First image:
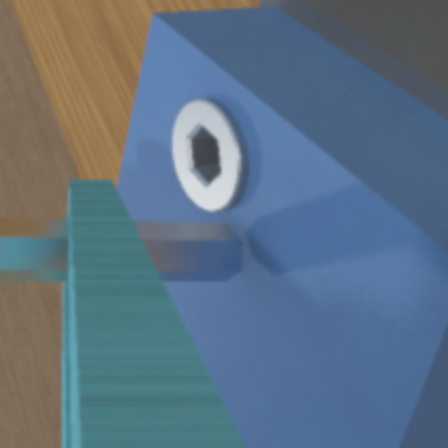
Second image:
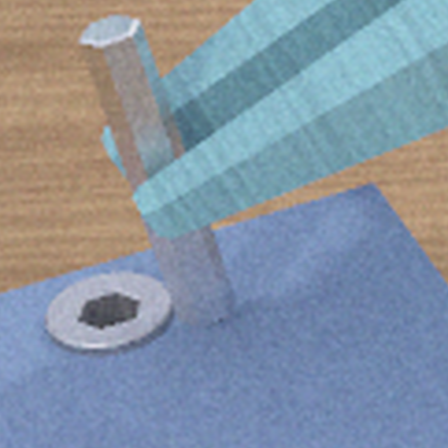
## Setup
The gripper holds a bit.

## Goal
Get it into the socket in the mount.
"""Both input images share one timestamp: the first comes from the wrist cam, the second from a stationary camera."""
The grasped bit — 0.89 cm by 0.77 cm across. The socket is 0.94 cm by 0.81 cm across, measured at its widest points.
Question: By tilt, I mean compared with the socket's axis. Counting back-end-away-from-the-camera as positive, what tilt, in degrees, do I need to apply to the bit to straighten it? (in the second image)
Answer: -6 degrees
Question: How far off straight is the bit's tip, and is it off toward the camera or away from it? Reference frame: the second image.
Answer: 6°, toward the camera
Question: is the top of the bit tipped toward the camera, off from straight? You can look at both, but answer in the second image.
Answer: no
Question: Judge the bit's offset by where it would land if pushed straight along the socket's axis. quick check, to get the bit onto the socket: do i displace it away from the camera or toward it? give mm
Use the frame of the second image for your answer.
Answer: away from the camera, 8 mm
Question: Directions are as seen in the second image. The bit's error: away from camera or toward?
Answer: Toward the camera.
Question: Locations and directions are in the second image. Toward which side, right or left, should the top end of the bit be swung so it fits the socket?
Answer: right
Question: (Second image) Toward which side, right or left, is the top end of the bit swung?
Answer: left
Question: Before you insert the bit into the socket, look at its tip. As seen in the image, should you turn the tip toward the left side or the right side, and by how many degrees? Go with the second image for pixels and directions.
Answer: The left side, 6 degrees
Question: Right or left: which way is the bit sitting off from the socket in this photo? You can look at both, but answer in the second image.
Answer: right
